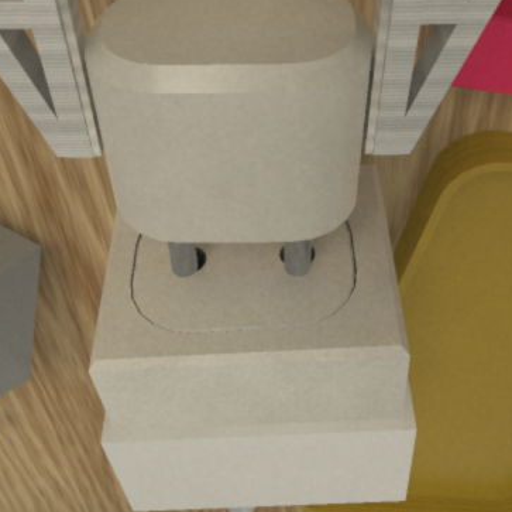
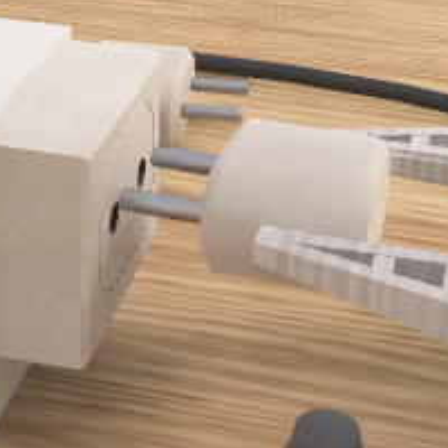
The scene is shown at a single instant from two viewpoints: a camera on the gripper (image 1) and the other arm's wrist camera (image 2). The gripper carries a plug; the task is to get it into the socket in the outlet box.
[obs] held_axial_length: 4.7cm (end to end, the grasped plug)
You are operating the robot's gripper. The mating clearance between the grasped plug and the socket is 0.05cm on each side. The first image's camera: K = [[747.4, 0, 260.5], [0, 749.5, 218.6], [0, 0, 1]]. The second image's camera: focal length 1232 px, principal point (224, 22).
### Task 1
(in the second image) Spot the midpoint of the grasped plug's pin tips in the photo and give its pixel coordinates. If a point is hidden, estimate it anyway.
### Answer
(137, 176)
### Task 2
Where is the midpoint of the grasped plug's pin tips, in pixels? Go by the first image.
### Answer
(241, 269)
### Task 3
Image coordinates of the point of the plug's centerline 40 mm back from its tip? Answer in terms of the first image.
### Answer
(230, 70)
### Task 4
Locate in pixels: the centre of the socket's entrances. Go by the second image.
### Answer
(128, 194)
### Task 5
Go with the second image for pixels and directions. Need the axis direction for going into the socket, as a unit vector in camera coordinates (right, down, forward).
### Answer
[-0.98, -0.11, 0.18]
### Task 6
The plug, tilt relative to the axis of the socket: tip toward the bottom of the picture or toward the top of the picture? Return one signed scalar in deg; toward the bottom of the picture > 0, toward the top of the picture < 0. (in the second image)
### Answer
-2
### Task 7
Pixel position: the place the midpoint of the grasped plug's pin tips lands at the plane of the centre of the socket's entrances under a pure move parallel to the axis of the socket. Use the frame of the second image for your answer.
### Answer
(128, 175)
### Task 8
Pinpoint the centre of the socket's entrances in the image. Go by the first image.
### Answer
(243, 256)
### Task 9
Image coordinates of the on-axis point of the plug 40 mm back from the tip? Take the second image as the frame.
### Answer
(339, 211)
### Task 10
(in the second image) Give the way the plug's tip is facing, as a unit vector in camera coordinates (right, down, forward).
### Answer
[-0.96, -0.13, 0.23]
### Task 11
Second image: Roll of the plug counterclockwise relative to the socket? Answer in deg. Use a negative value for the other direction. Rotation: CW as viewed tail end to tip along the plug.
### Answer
-1
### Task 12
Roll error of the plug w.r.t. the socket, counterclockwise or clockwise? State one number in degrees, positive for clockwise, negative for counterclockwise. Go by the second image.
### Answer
1
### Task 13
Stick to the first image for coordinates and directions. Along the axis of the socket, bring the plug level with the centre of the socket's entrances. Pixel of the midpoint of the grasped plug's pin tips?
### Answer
(241, 275)
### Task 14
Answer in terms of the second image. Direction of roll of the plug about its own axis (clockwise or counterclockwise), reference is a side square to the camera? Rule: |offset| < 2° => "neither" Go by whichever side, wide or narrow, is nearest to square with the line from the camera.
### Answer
Counterclockwise
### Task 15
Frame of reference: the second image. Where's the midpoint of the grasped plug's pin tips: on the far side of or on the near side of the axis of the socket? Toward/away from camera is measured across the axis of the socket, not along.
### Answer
Near side
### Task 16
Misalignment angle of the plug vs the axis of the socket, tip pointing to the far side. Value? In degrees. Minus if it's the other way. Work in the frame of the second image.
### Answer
3
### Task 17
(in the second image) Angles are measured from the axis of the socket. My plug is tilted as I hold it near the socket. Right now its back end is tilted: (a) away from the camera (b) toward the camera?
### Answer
b
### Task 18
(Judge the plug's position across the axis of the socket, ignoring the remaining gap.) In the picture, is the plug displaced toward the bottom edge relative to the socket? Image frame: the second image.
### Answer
No
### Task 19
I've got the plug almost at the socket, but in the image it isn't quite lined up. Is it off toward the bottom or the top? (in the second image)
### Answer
top
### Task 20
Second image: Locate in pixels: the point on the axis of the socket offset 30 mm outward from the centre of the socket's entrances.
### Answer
(278, 215)
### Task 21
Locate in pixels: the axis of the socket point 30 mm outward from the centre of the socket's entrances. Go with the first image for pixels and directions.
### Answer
(224, 121)
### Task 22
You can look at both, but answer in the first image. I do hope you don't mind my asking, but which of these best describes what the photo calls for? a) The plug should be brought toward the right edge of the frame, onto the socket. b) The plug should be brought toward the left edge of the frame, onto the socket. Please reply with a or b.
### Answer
a
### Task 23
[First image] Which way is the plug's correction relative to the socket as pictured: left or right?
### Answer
Right
